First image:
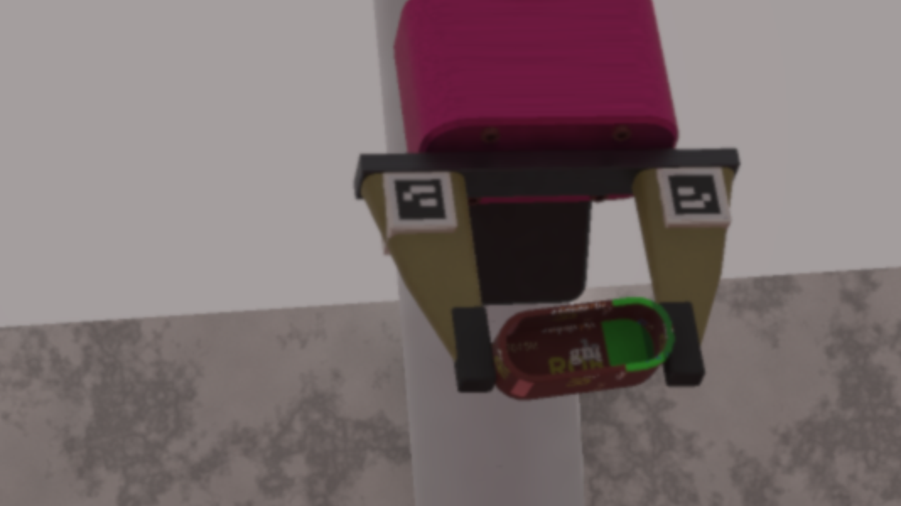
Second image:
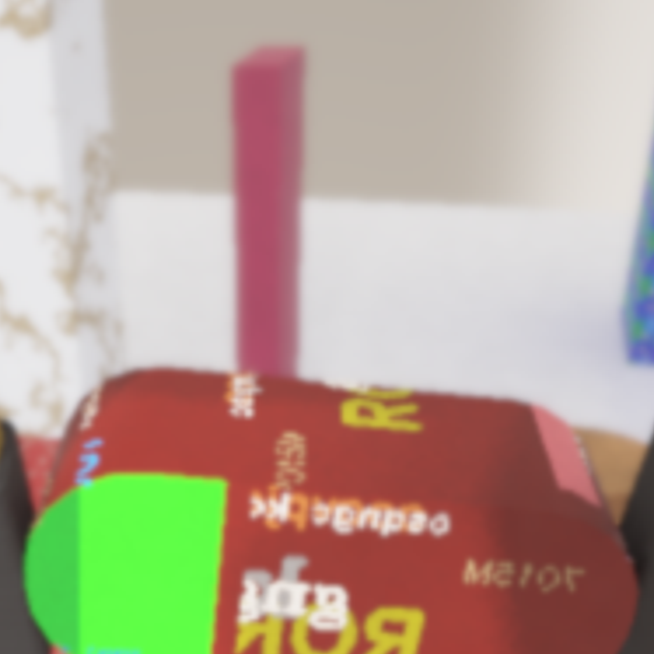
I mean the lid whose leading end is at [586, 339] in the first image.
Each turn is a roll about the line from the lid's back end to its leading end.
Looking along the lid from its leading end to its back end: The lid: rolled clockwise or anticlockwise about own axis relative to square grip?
anticlockwise
